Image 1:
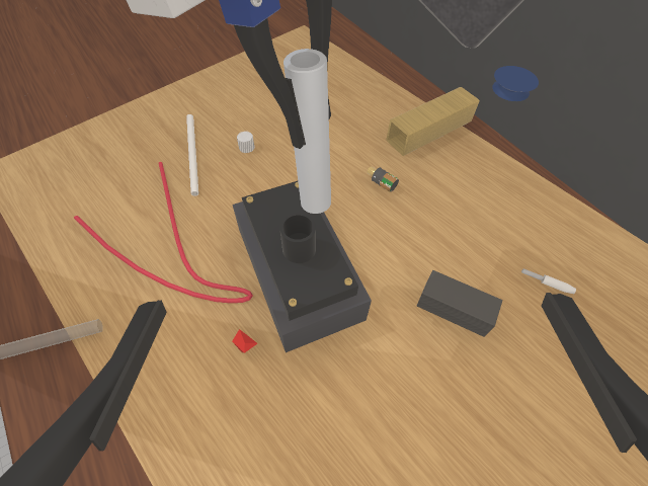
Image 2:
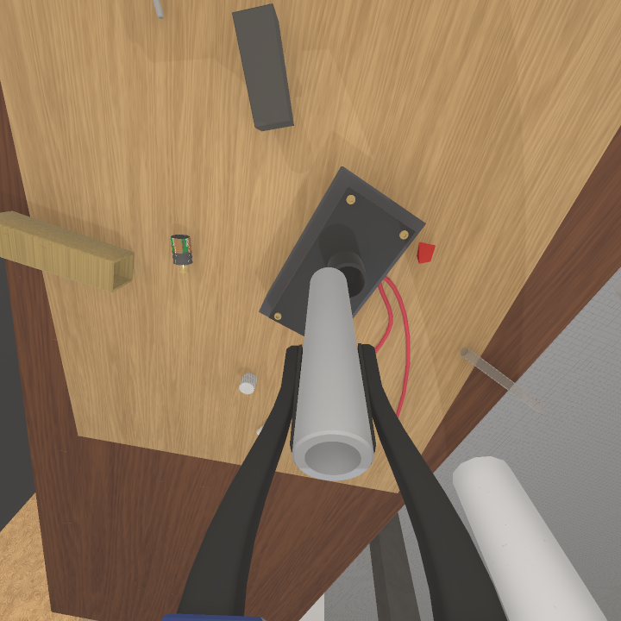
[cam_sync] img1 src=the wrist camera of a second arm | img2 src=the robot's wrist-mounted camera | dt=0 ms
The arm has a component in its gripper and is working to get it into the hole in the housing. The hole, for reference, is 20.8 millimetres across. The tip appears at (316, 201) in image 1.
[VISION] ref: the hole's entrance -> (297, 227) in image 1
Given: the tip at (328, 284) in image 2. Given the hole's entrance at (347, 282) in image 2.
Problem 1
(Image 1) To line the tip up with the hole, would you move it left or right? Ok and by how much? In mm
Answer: Left, 12.7 mm
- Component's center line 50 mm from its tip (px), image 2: (329, 339)
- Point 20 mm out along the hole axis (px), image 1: (296, 209)
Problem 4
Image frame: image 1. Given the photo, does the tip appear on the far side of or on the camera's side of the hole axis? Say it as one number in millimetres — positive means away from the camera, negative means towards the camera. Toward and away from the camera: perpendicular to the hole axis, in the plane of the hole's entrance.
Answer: 5.6
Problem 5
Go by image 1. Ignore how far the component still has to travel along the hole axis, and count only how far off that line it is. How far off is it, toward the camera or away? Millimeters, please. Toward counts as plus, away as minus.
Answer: -5.6 mm
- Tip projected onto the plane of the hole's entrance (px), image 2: (328, 272)
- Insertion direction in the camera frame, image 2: [0.04, -0.44, 0.90]
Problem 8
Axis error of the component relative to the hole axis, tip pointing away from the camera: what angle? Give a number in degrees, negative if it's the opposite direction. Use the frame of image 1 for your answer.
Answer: -2.2
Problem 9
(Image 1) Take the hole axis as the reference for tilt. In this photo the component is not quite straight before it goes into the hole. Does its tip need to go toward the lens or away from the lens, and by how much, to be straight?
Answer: Away from the lens, 2.2°
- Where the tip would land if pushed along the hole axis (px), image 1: (315, 220)
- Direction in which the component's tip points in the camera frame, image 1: [0.04, 0.58, 0.81]
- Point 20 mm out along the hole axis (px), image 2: (350, 295)
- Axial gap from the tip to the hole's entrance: 20.0 mm
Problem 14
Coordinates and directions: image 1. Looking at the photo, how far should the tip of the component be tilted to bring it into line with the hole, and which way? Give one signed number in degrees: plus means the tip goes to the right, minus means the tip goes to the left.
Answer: -2.9°
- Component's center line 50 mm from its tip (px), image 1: (311, 142)
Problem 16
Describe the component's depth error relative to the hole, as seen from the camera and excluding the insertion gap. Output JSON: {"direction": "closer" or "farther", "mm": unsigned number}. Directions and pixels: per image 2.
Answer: {"direction": "closer", "mm": 8.2}
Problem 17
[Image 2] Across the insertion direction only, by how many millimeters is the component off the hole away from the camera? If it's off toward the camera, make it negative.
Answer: -8.2 mm
